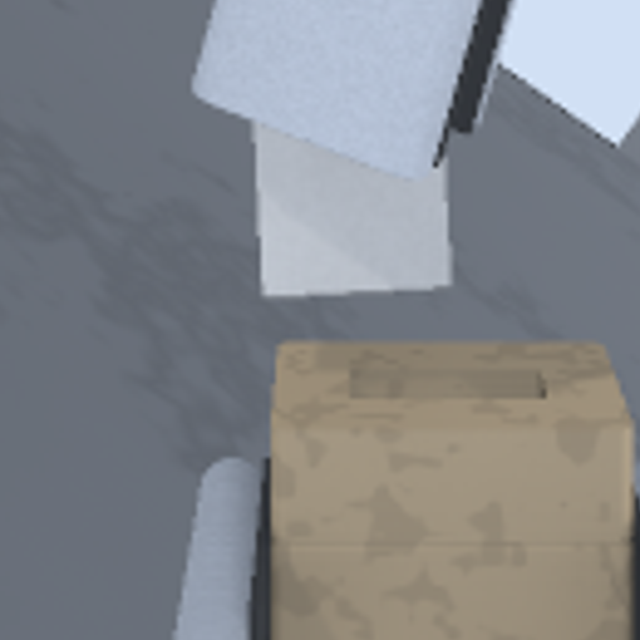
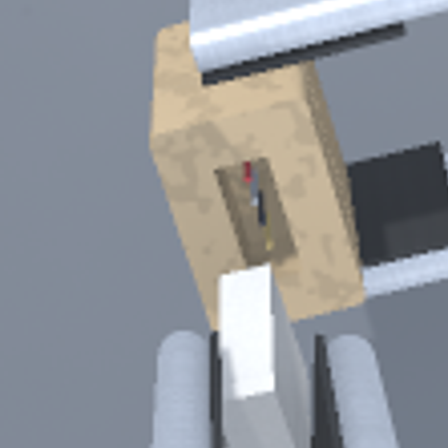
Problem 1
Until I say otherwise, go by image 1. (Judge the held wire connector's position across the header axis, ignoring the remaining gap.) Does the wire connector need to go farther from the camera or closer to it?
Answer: Closer to the camera, by 1 mm.
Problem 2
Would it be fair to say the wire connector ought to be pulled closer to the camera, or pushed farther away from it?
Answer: pulled
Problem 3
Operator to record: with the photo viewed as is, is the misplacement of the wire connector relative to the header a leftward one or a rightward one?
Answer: Leftward
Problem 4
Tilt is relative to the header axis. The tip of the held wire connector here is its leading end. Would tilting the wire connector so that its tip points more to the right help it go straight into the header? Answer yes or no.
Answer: no
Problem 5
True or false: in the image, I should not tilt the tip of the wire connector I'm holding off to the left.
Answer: False
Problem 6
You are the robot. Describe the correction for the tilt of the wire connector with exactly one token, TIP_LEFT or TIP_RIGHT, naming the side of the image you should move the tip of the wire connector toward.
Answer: TIP_LEFT
